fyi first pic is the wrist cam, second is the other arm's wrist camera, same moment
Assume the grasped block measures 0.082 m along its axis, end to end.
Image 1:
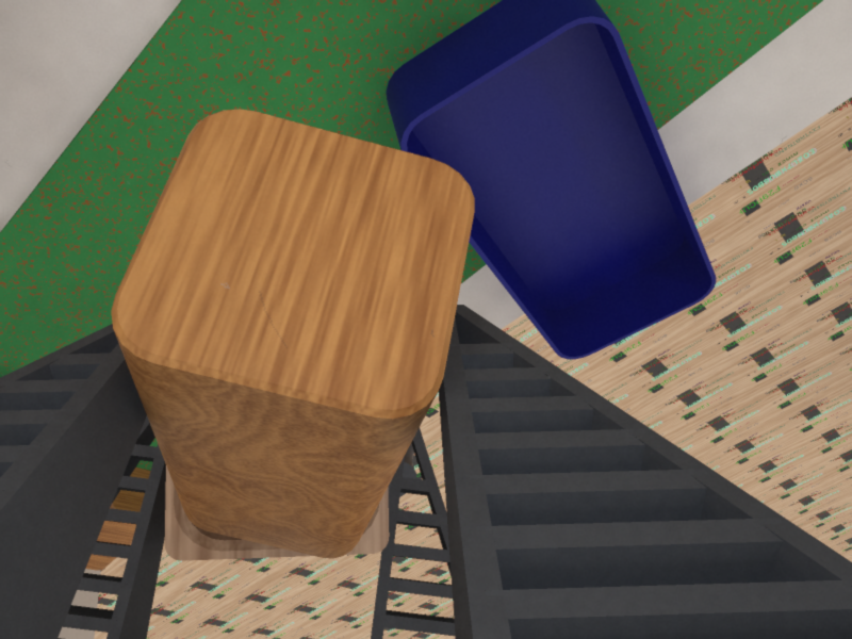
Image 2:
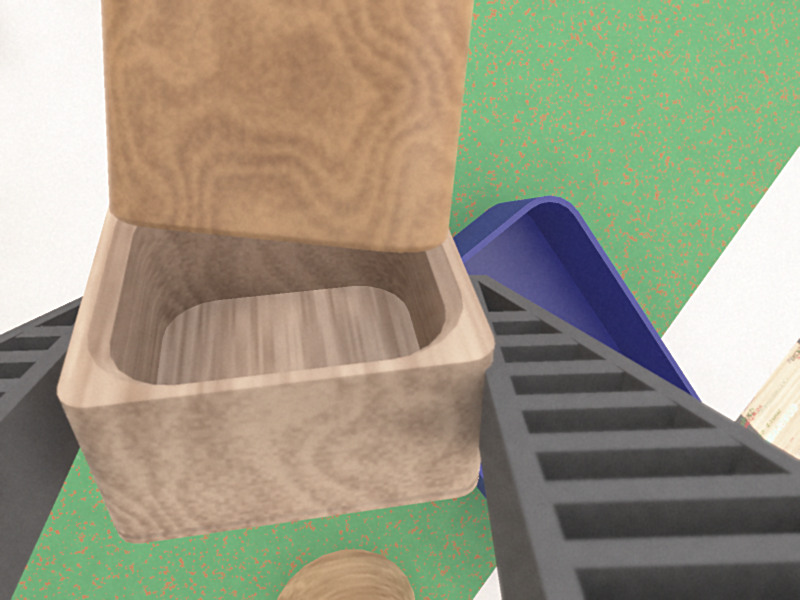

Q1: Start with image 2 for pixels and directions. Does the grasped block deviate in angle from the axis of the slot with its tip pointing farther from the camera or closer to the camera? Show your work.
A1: If it were straight, the grasped block would be seen about 59° from end-on
It's seen about 79° from end-on
Its back end leans 79 - 59 = 20° farther from the camera, so its tip points closer to the camera
=> closer
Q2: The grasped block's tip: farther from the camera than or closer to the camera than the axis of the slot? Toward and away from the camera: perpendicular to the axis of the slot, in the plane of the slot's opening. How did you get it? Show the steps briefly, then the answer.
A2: Tip at (300,207), slot at (276,255)
Gap along the axis ≈ 8.8 mm
Pushed straight in, it lands at (306,264)
Its miss has a component of 12.4 px closer to the camera
Scale that way ≈ 4.32 px/mm
Offset = 12.4 / 4.32 = 2.9 mm
=> closer
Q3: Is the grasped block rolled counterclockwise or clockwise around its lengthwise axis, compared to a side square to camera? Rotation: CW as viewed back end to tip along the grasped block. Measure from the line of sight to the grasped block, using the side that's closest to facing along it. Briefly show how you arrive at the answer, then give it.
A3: Across its tip, its midline runs from (162,194) to (440,221)
Square to the camera, that would run from (154,198) to (438,216)
So it's rolled about 11° clockwise
=> clockwise
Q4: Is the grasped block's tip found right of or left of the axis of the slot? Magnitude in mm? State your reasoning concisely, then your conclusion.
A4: Tip at (300,207), slot at (276,255)
Gap along the axis ≈ 8.8 mm
Pushed straight in, it lands at (306,264)
Its miss has a component of 27.9 px right
Scale that way ≈ 7.53 px/mm
Offset = 27.9 / 7.53 = 3.7 mm
=> right, 3.7 mm
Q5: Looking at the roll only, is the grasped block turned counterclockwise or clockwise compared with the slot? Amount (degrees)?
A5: clockwise, 15°
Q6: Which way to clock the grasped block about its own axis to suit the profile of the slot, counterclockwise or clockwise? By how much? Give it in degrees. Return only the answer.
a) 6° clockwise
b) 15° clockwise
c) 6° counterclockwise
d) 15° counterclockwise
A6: d
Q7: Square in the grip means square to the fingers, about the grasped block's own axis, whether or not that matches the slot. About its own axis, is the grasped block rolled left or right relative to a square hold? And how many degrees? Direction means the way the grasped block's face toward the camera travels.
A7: left, 12°
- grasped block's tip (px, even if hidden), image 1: (289,458)
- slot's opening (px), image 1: (277,444)
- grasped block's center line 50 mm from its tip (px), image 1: (298,359)
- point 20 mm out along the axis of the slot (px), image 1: (263,446)
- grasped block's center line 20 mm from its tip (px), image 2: (307,37)
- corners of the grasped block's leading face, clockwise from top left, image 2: (96,222), (207,174), (441,197), (439,257)
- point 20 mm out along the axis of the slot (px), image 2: (258,116)
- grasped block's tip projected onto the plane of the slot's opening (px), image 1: (294,456)
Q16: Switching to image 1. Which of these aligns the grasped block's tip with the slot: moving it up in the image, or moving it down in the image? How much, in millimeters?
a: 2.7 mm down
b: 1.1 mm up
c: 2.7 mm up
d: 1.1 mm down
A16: c
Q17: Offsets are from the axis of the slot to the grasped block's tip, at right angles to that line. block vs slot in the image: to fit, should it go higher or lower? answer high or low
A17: high
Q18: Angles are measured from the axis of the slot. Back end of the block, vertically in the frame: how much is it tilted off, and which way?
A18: 20°, up
